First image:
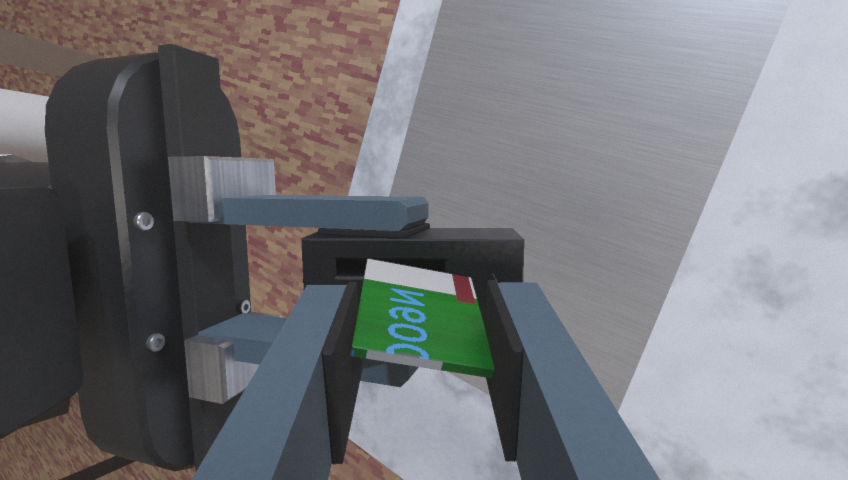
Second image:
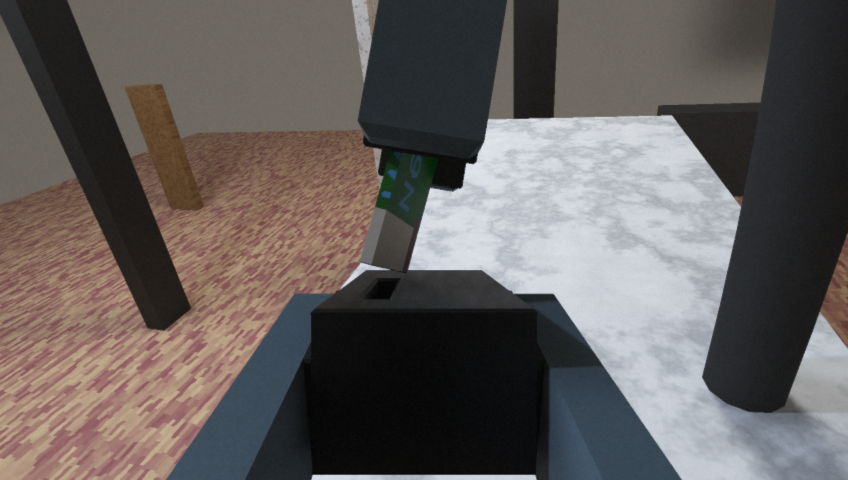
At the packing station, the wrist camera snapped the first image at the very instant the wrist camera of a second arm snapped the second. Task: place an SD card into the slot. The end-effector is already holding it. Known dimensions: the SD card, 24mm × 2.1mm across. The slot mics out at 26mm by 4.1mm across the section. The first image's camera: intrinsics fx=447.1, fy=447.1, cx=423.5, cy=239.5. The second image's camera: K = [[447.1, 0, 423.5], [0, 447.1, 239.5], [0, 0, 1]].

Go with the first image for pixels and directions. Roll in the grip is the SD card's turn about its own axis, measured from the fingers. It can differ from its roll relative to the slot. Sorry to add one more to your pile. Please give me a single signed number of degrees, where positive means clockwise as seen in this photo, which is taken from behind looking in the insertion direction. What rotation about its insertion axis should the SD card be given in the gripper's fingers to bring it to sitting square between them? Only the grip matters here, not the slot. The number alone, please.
-13.2

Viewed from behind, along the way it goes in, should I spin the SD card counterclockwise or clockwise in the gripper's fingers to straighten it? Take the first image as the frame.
counterclockwise

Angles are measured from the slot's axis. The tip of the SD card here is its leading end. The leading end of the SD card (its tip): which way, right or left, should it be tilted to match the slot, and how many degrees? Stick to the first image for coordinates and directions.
Right, 5.8°

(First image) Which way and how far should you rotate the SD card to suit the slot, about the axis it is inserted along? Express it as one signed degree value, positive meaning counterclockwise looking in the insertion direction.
+13.3°

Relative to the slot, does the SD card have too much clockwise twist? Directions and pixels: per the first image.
Yes.

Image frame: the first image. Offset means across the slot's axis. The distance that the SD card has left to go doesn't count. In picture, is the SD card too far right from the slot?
Yes

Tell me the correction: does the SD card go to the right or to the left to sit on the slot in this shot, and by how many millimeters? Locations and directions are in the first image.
To the left, 7.1 millimeters

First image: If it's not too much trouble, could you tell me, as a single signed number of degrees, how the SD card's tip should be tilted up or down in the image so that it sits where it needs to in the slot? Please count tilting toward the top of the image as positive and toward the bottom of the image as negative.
-15.0°

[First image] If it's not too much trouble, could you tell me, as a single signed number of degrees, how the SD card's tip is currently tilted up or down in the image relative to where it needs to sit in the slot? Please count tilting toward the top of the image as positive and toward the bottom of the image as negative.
+15.0°
